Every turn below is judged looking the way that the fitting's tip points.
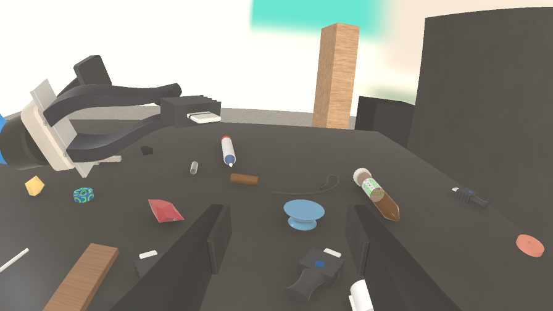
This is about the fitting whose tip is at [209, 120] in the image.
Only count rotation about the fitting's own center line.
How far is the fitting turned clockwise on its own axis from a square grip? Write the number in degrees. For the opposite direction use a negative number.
-24
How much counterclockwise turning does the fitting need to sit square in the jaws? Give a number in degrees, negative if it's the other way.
-24
